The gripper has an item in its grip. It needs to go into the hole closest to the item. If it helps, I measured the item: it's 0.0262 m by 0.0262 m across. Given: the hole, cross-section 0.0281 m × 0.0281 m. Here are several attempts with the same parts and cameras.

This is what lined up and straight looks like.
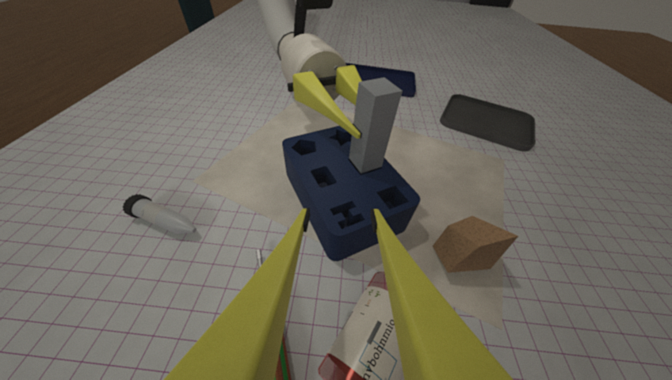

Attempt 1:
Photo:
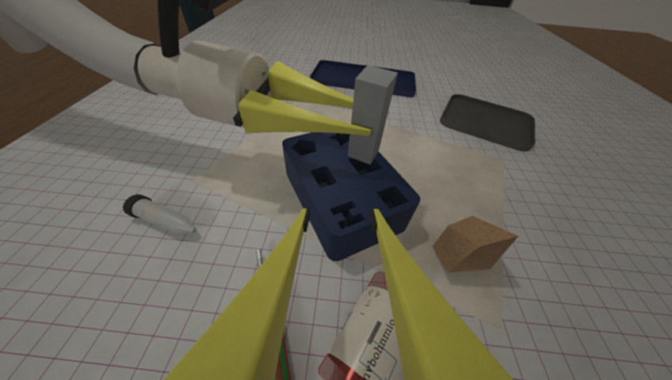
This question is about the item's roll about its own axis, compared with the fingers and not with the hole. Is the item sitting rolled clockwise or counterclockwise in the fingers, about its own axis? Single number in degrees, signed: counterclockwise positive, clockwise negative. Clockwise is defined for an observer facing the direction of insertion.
-13
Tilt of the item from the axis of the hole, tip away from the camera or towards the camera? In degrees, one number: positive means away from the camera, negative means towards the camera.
4
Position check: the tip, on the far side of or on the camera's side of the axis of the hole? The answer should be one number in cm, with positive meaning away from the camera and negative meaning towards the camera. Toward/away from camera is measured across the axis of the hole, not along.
0.52
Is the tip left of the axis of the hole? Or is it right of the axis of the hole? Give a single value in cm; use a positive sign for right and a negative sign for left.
-0.35
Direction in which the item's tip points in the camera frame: [-0.03, 0.61, 0.79]
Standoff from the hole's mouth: 1.05 cm
